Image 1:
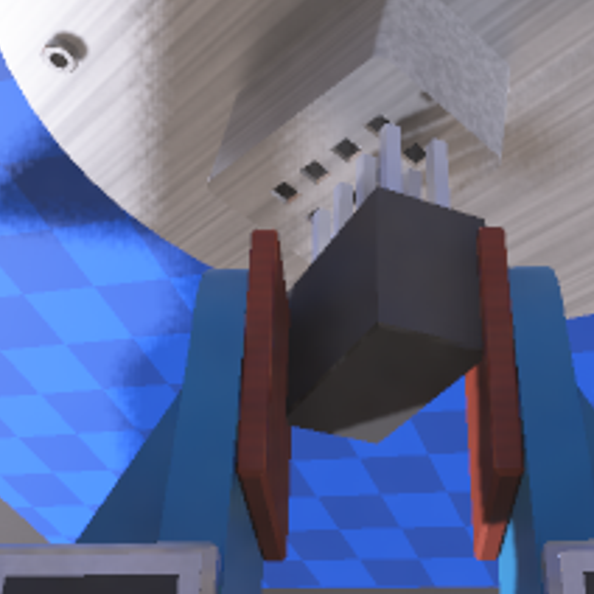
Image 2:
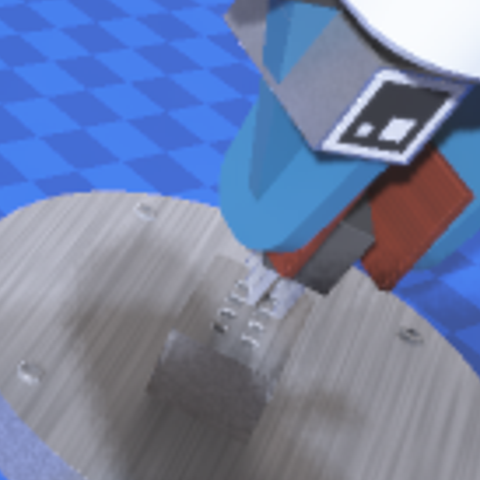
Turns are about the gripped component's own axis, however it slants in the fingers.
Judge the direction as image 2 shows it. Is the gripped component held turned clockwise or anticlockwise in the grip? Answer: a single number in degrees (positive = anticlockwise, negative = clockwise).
-27.6
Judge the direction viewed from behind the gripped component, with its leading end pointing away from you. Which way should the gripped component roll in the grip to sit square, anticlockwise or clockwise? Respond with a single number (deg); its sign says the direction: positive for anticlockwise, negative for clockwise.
27.6
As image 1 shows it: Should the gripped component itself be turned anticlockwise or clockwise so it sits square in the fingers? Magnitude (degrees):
27.6° anticlockwise
